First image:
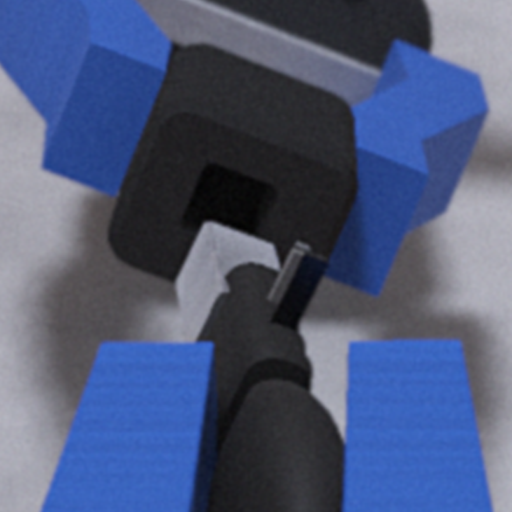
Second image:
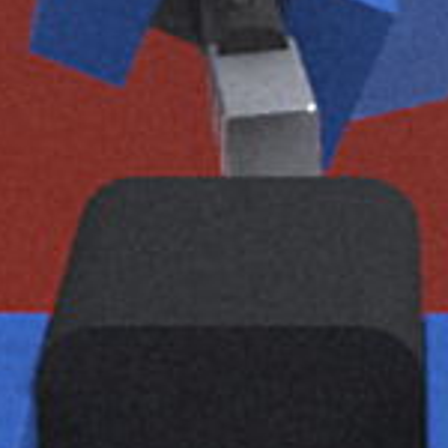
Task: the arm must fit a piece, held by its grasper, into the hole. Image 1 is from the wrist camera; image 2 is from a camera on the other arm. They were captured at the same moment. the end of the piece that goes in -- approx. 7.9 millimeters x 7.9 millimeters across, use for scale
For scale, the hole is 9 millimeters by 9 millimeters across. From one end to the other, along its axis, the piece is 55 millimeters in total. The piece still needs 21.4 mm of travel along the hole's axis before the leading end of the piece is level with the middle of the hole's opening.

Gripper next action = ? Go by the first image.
Tilt the piece's back end 9 degrees left and 2 degrees to the near side, pivoting on its tip. Twist it 3 degrees counterclockwise, as seen from its back end. Shift the piece 2.1 mm to the far side. Then push it straight in.

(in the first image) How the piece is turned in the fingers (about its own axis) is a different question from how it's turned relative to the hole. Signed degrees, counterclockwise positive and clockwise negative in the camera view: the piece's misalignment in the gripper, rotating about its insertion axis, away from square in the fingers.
-27°
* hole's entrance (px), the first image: (229, 209)
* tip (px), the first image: (225, 265)
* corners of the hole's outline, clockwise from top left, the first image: (206, 159), (281, 188), (251, 257), (177, 229)
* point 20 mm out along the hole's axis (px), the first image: (219, 278)
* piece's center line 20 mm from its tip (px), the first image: (246, 359)
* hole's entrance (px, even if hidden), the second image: (259, 296)
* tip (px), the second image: (273, 154)
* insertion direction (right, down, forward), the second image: [0.00, 0.33, -0.94]
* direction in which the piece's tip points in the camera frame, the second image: [0.16, 0.33, -0.93]
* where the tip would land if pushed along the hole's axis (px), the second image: (260, 270)
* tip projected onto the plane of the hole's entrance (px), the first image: (235, 192)
